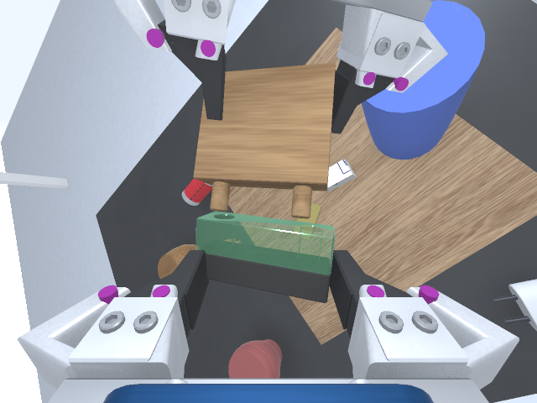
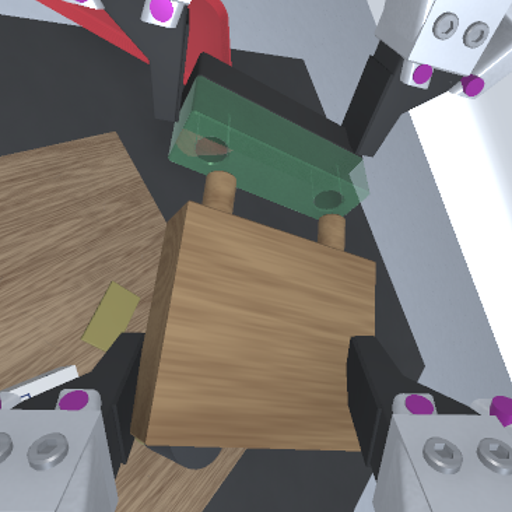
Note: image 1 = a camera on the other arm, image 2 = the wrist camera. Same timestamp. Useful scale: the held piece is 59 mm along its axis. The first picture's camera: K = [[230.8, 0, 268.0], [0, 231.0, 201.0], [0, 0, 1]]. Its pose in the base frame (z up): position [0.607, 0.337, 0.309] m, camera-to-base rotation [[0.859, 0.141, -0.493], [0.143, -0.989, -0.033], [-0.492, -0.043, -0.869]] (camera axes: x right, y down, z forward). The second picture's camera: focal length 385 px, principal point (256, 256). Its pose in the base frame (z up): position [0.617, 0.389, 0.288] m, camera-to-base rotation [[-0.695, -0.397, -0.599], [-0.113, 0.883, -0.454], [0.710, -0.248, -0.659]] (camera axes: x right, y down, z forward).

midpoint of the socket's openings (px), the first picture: (266, 222)
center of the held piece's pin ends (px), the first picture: (257, 214)
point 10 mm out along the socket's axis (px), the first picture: (267, 196)
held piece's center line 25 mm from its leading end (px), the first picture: (263, 155)
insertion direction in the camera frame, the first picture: [-0.07, 0.98, 0.16]
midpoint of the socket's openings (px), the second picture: (274, 178)
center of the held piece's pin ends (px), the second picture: (281, 199)
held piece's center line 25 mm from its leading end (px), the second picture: (272, 290)
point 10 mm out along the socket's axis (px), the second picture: (274, 208)
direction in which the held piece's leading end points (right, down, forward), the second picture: [0.10, -0.94, 0.32]
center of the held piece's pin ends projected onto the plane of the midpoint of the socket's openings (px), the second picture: (281, 194)
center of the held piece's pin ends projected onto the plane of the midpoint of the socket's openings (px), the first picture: (257, 218)
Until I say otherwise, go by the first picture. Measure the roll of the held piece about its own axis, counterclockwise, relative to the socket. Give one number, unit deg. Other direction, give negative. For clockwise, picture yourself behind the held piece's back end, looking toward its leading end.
-0.8
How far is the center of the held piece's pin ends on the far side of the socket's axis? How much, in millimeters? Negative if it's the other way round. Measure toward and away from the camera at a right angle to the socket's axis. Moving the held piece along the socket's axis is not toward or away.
+5.4
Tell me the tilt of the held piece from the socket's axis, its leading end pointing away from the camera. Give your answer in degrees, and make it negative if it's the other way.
-15.2
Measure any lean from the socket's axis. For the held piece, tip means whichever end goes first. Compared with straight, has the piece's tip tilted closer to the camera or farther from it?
Closer to the camera.
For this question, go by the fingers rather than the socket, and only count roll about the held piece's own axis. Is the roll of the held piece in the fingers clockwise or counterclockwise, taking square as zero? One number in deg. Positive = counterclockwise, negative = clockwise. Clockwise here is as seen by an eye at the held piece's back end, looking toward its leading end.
-28.8
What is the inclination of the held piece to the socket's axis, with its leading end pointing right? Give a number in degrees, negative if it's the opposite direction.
-1.7
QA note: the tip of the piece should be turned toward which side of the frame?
Right
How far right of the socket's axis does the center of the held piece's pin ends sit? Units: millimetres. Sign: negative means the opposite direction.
-3.6
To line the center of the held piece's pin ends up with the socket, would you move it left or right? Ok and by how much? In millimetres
3.6 mm right
